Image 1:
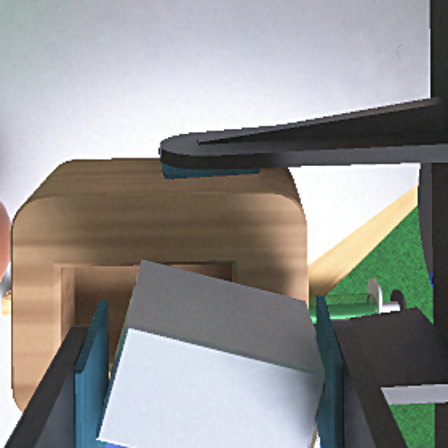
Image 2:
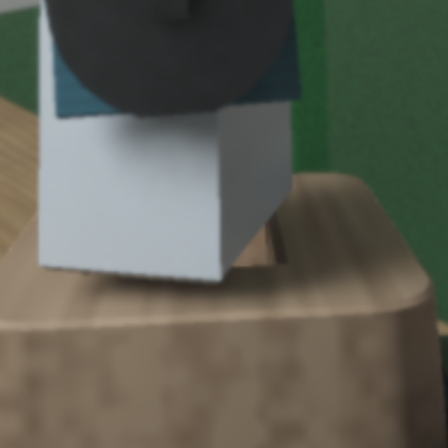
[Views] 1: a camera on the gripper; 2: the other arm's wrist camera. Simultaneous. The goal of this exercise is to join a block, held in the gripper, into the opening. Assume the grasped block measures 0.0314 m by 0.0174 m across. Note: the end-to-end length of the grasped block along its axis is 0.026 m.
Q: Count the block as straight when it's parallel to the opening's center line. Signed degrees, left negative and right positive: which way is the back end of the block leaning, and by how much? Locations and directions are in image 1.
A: +2°

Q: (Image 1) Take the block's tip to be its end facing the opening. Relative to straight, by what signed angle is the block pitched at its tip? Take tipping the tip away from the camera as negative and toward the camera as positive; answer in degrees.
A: -2°

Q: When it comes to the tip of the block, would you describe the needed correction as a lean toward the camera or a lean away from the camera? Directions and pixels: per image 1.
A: Toward

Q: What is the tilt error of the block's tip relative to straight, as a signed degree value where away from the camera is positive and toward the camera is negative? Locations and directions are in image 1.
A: +2°

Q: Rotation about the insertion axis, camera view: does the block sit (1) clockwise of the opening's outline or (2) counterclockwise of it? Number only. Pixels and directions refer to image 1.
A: 1

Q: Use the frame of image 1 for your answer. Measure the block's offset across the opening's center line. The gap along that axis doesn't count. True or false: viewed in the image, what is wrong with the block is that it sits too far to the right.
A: True

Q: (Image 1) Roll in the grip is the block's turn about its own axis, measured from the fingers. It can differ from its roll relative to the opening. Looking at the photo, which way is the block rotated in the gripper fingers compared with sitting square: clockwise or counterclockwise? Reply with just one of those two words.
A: clockwise

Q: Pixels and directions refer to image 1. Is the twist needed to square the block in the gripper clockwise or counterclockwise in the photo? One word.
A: counterclockwise
